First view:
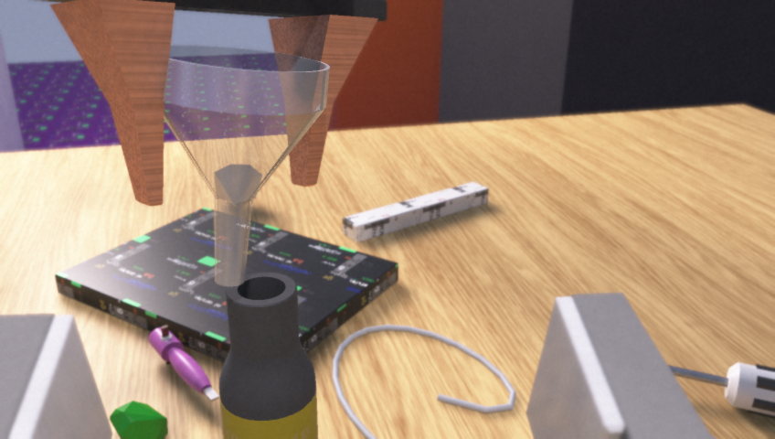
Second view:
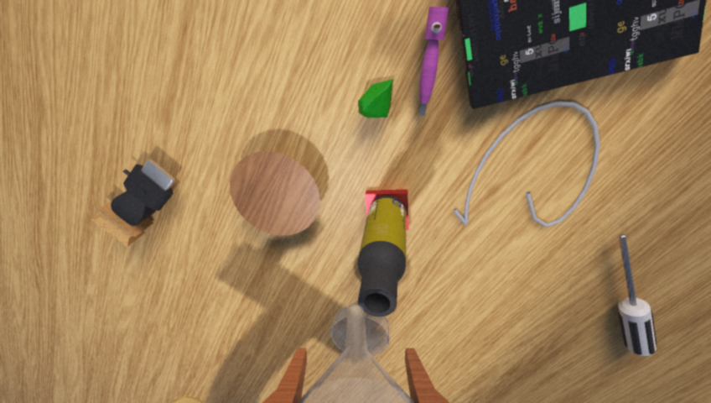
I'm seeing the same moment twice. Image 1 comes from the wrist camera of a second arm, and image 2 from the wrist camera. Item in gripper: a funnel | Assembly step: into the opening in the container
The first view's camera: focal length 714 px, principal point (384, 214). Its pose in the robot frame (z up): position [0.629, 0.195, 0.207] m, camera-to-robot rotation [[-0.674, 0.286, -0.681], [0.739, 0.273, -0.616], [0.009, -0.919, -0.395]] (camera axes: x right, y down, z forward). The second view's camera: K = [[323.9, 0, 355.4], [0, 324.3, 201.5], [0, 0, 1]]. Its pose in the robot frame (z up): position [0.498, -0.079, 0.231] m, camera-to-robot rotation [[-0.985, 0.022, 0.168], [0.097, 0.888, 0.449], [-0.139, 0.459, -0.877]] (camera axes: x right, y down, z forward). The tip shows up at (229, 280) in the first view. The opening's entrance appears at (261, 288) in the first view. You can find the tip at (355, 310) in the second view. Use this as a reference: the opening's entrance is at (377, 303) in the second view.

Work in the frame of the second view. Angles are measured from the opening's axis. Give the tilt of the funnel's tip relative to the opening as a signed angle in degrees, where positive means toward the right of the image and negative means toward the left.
-8°

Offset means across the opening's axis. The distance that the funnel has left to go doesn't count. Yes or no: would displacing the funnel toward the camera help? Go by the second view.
Yes
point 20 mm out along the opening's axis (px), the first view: (257, 225)
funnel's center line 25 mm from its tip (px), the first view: (233, 195)
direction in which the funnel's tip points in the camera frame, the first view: [-0.11, 0.94, 0.31]
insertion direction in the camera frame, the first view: [-0.01, 0.92, 0.39]
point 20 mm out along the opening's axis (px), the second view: (373, 334)
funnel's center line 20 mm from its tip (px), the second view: (355, 343)
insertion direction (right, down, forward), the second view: [0.14, -0.46, 0.88]
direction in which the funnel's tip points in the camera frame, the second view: [0.00, -0.47, 0.89]
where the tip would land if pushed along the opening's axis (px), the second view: (357, 301)
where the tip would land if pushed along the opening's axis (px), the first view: (231, 300)

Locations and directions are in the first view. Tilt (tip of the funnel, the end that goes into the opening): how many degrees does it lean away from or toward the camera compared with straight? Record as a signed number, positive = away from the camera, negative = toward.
-4°

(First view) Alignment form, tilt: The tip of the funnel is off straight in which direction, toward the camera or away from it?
The tip is off straight by 4° toward the camera.

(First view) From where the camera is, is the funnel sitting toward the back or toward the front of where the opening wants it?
front

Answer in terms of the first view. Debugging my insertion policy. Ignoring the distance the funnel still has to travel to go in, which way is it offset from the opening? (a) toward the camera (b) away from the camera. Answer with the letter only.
a

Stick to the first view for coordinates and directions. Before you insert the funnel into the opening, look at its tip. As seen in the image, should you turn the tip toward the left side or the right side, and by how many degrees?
The right side, 7 degrees

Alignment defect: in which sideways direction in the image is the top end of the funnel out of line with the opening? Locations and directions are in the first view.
Right
